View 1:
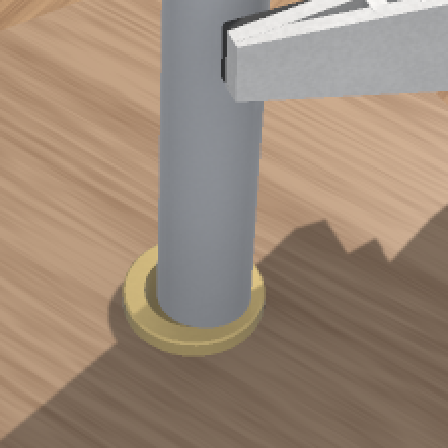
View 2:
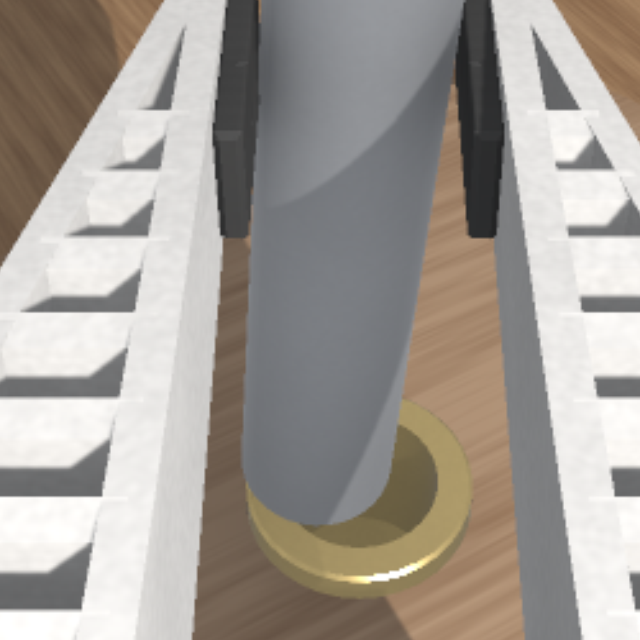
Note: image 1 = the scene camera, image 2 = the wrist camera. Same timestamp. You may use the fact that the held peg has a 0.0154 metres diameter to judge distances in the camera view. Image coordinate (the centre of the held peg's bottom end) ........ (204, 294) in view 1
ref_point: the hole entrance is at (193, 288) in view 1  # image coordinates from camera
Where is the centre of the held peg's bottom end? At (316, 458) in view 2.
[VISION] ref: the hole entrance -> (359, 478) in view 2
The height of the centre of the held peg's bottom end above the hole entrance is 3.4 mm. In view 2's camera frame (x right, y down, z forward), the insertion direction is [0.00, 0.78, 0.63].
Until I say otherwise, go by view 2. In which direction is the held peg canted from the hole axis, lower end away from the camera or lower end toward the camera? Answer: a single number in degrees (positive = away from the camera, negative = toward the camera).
+2.9
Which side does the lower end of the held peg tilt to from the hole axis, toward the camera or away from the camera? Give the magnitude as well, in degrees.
Away, 2.9°
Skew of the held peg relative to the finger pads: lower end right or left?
Left
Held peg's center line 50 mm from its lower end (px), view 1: (213, 51)
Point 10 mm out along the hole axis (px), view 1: (194, 249)
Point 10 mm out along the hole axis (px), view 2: (359, 418)
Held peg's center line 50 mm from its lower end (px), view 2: (351, 108)
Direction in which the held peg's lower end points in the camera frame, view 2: [-0.07, 0.74, 0.66]
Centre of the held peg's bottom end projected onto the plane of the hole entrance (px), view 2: (317, 478)
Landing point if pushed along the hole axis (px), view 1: (203, 307)
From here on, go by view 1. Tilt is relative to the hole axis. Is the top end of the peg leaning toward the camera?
No
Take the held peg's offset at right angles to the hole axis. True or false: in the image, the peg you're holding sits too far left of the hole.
False
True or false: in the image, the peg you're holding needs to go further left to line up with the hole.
True
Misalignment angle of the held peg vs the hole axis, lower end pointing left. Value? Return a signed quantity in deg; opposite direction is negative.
+0.9
